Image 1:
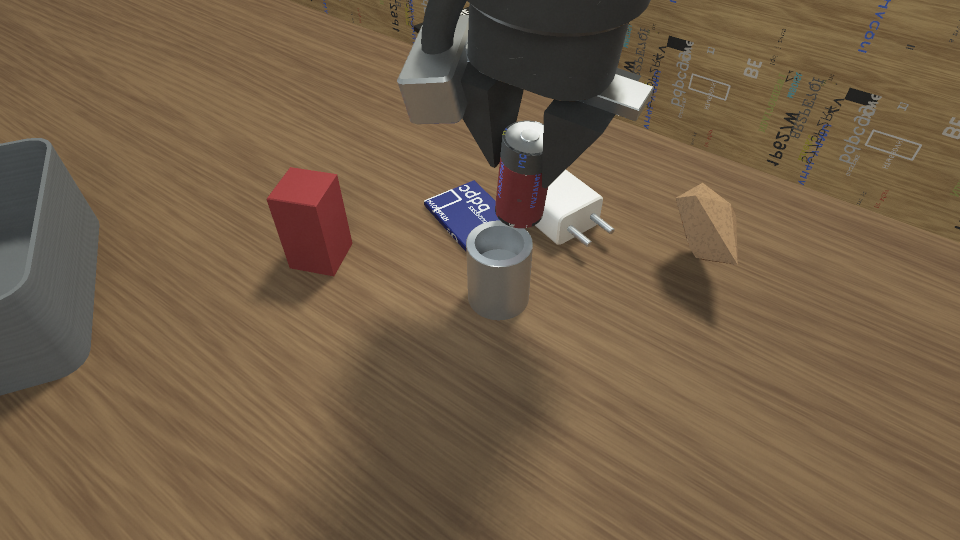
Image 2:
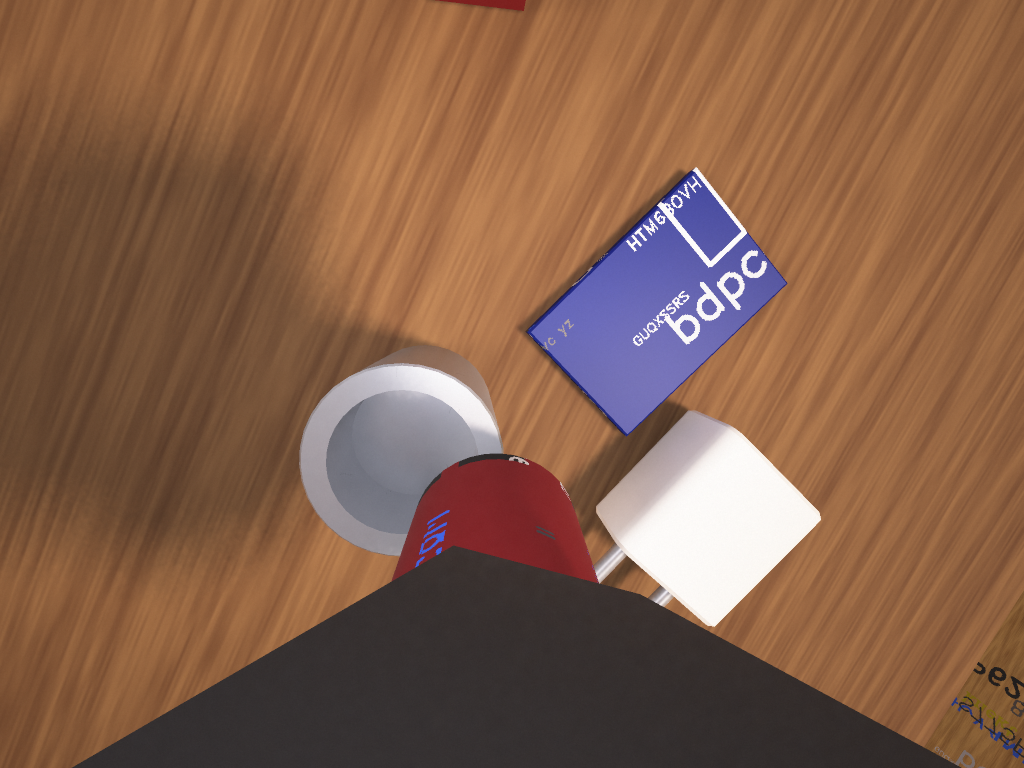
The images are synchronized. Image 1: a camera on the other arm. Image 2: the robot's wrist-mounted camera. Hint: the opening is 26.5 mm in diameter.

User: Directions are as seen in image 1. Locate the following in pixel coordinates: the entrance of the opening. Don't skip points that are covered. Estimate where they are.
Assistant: (499, 242)
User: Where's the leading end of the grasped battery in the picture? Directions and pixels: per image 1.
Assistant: (519, 211)
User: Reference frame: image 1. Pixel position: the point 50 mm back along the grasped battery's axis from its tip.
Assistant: (529, 137)
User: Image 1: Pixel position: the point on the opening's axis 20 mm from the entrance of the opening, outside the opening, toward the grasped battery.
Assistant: (499, 214)
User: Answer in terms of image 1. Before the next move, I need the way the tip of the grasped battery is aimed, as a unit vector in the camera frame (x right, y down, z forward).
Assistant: [-0.05, 0.63, 0.78]
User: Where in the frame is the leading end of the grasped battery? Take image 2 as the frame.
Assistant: (495, 527)
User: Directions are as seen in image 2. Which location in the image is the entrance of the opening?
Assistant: (403, 463)
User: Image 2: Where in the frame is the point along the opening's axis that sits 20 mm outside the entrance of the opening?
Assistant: (382, 513)
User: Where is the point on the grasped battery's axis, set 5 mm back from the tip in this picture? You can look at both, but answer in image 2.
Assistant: (495, 546)
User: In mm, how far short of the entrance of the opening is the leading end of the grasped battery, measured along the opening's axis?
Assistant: 10.0 mm
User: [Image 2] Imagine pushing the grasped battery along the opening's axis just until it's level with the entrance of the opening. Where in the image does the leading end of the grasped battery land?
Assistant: (492, 502)
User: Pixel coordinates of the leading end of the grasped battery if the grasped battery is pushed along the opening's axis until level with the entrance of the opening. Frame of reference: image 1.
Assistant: (518, 224)
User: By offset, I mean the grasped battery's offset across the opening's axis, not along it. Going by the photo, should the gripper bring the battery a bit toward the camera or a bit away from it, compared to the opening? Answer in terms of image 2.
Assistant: A bit toward the camera, 5.8 mm.
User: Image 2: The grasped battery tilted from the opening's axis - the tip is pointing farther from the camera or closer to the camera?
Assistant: Closer
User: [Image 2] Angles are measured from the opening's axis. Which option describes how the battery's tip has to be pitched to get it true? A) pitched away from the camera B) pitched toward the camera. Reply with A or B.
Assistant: A
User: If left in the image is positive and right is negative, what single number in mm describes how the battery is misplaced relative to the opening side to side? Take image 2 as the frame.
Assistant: -16.5 mm
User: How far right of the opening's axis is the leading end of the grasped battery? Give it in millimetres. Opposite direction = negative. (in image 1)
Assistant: 9.9
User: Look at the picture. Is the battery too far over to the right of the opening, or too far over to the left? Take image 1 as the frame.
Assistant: right
